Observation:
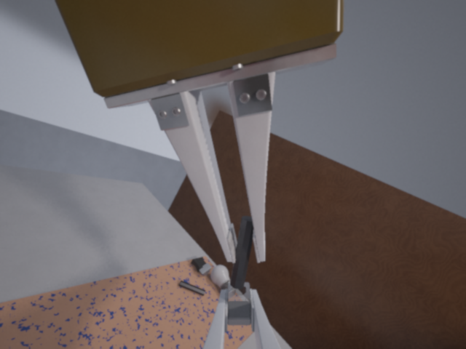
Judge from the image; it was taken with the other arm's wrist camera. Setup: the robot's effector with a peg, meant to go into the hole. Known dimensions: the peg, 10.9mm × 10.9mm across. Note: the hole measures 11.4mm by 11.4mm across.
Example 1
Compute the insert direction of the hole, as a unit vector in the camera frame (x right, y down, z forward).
[0.00, 0.99, 0.14]

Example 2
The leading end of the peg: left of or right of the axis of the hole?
Left

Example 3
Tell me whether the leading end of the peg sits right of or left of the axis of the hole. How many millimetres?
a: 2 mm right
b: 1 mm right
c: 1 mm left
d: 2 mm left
d

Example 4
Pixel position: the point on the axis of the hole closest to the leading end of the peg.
(239, 284)

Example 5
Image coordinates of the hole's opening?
(238, 289)

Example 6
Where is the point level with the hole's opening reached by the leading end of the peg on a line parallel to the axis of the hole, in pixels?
(236, 289)

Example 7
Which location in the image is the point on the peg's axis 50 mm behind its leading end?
(247, 225)

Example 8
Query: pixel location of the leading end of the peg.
(236, 284)

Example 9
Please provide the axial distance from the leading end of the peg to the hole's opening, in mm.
4 mm

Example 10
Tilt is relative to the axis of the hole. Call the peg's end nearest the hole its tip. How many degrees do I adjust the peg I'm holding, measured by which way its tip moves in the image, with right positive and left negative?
9°

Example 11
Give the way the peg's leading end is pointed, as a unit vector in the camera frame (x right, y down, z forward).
[-0.16, 0.98, 0.13]

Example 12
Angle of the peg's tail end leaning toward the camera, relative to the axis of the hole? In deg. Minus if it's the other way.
0

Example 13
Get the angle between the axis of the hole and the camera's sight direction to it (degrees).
51 deg
